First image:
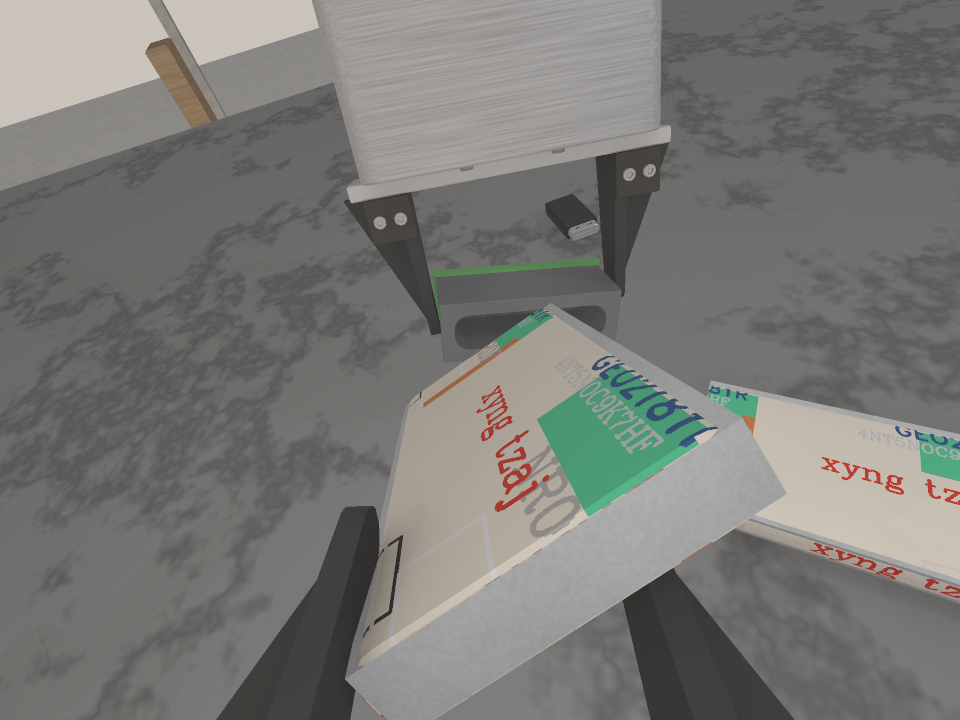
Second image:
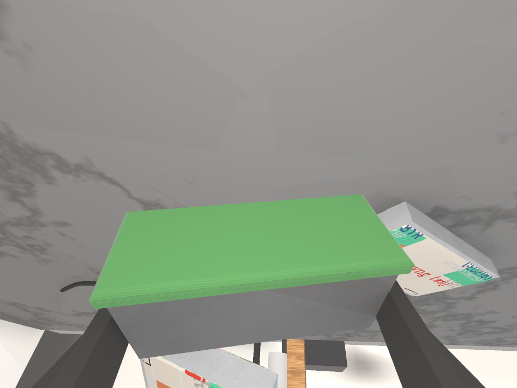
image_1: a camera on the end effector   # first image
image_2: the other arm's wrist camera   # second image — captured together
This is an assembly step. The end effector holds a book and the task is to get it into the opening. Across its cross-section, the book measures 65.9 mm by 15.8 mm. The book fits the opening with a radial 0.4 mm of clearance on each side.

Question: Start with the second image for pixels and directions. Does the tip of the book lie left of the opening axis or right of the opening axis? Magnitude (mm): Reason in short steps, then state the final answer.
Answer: Tip at [202, 358], opening at [255, 304]
Gap along the axis ≈ 34.4 mm
Pushed straight in, it lands at [190, 318]
Its miss has a component of 66.0 px left
Scale that way ≈ 2.75 px/mm
Offset = 66.0 / 2.75 = 24.0 mm
So: 24.0 mm left
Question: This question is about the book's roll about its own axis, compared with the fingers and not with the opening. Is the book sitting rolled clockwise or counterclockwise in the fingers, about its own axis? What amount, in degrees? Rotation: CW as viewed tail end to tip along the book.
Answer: 33° counterclockwise
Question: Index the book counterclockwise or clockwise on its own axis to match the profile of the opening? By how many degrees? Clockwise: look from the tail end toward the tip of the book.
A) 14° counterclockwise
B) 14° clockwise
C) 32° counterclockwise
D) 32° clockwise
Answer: D
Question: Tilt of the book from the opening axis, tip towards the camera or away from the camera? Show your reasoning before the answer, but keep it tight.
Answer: Tip at [202, 358]
10 mm back along its center line: [203, 374]
If it were straight, that would be at [204, 367]
The difference has a component of 7.1 px towards the camera
At about 2.43 px/mm, that's 7.1 / 2.43 = 2.9 mm
Its tail end leans asin(2.9 / 10) = 17° that way, so its tip points away from the camera
So: away
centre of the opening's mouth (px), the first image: [531, 327]
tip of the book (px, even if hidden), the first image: [486, 370]
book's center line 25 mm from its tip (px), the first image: [493, 391]
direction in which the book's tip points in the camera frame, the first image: [-0.08, -0.25, 0.97]
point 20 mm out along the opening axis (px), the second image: [255, 329]
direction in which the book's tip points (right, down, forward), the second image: [-0.01, -0.94, -0.33]
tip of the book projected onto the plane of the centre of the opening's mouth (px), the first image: [476, 327]
